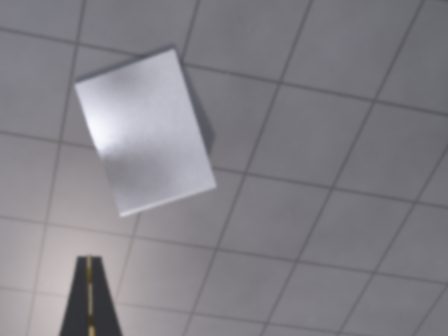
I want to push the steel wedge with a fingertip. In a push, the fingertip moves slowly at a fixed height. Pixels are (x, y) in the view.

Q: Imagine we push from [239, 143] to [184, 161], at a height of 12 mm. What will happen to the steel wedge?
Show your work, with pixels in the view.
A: In the view, it goes mostly left.
The center of mass is at [150, 148].
The push's line passes below the center of mass.
Pushing left, below the center of mass, turns it clockwise.
Answer: It slides, and turns clockwise by about 15° (seen from above).
